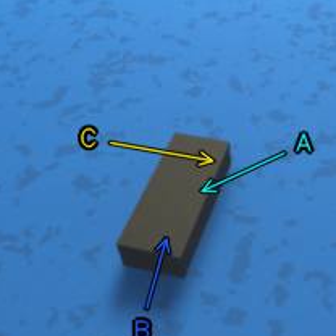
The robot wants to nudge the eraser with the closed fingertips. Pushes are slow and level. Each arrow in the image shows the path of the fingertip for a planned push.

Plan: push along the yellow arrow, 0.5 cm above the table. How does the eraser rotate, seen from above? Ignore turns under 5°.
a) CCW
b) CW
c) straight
b

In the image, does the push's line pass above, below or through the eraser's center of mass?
Above it

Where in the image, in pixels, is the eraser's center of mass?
(179, 200)

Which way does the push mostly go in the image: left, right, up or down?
right

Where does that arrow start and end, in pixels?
From (110, 142) to (212, 160)
